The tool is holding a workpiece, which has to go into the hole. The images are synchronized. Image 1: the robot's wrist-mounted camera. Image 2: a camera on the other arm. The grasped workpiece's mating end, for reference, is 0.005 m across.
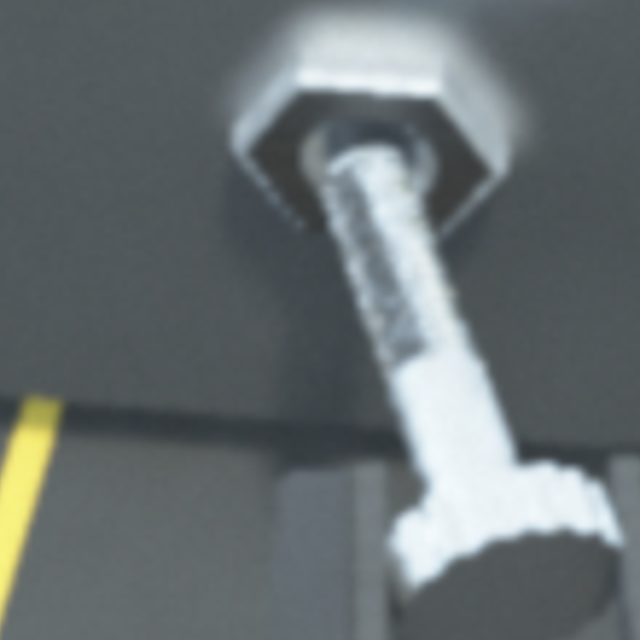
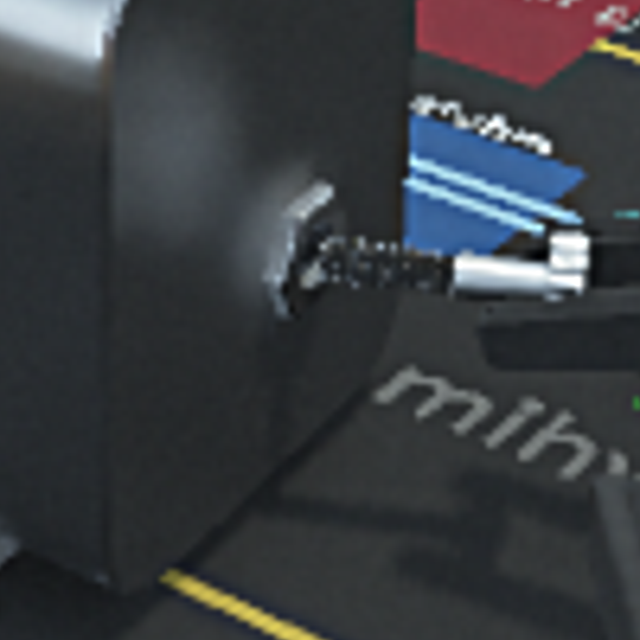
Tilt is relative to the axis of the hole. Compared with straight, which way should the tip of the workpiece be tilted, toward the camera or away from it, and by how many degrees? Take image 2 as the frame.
Away from the camera, 18°
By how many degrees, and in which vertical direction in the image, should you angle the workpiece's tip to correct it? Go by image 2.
12° up
